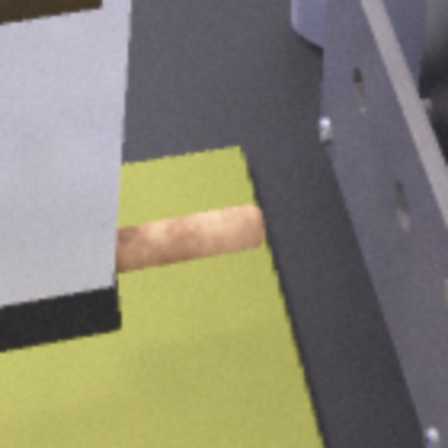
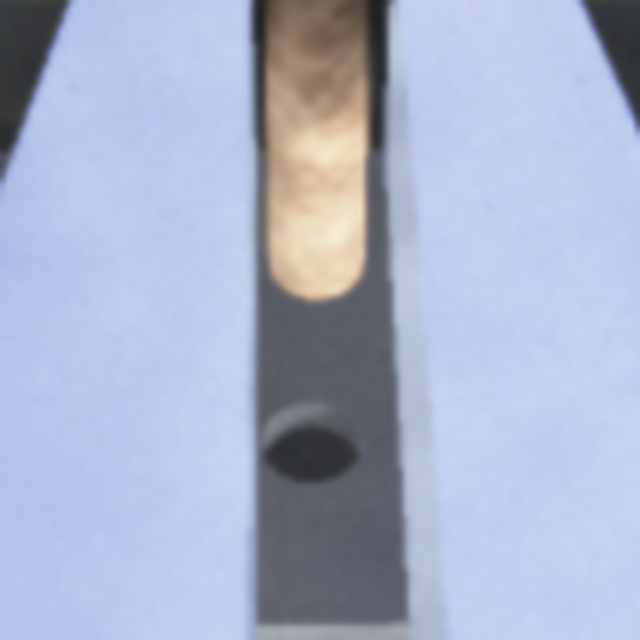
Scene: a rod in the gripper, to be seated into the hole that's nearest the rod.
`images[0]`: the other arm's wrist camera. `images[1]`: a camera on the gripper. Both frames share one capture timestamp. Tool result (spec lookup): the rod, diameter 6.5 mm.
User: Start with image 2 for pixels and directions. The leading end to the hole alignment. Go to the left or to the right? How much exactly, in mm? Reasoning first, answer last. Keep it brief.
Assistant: Leading end at (316, 271), hole at (311, 442)
Gap along the axis ≈ 21.0 mm
Pushed straight in, it lands at (315, 450)
Its miss has a component of 4.6 px to the right
Scale that way ≈ 13.01 px/mm
Offset = 4.6 / 13.01 = 0.4 mm
Answer: Left, 0.4 mm
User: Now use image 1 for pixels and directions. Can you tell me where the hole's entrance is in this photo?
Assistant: (401, 204)
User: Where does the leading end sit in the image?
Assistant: (261, 224)
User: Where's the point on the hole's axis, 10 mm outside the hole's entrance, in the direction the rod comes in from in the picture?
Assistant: (335, 216)
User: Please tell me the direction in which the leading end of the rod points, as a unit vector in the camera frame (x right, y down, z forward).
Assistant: [0.98, -0.18, 0.11]
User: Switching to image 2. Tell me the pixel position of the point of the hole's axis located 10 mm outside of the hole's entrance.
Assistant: (311, 361)
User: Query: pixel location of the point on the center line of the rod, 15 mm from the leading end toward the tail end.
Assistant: (316, 118)
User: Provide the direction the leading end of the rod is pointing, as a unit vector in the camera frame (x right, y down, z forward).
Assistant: [0.02, 0.78, 0.62]
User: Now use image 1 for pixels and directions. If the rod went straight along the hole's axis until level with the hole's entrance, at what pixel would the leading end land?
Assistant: (401, 199)
